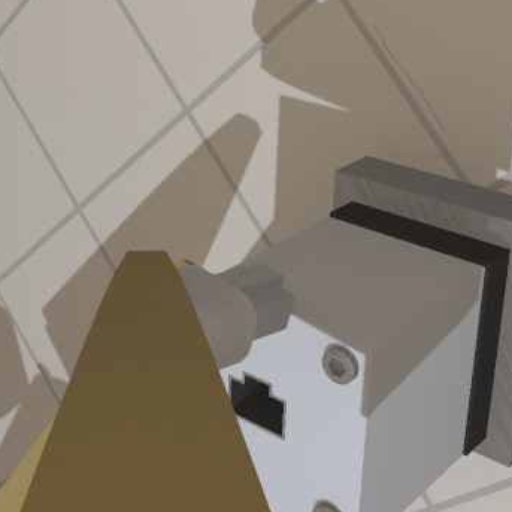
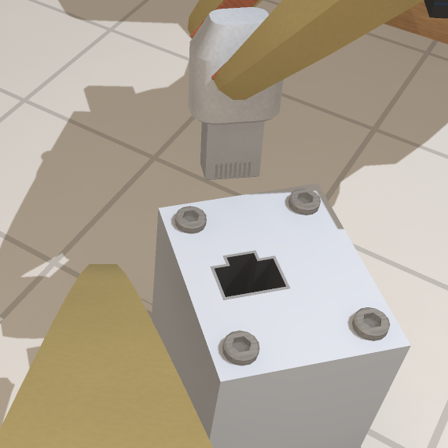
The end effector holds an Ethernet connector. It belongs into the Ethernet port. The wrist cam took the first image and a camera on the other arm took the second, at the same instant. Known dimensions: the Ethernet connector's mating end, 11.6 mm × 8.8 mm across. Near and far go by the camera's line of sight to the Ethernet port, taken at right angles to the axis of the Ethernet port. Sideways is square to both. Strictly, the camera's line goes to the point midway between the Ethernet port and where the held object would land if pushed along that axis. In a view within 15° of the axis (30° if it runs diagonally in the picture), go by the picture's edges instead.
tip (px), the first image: (265, 296)
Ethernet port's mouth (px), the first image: (256, 407)
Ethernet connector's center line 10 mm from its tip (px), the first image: (231, 307)
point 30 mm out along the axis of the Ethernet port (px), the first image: (148, 480)
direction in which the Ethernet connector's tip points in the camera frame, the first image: [0.66, -0.07, 0.75]
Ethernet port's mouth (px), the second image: (249, 277)
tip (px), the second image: (229, 170)
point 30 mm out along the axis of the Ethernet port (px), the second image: (273, 164)
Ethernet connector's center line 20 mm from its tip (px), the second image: (234, 86)
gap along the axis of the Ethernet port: 4.0 mm
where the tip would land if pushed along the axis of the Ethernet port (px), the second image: (227, 183)
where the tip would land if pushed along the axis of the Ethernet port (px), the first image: (279, 289)
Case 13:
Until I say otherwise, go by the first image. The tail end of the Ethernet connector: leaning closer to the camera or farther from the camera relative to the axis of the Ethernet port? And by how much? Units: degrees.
7 degrees closer
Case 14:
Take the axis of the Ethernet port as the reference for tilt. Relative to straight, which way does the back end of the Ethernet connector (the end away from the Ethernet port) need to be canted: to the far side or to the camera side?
Far side
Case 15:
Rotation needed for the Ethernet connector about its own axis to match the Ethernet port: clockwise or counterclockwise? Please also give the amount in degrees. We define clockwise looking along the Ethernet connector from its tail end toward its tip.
8 degrees counterclockwise
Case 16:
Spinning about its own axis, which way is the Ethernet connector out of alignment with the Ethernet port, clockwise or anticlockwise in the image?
It's out clockwise.
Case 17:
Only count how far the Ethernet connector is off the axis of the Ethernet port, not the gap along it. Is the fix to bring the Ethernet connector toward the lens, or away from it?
Away from the lens, 21.3 mm.
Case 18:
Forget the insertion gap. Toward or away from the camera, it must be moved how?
Away from the camera
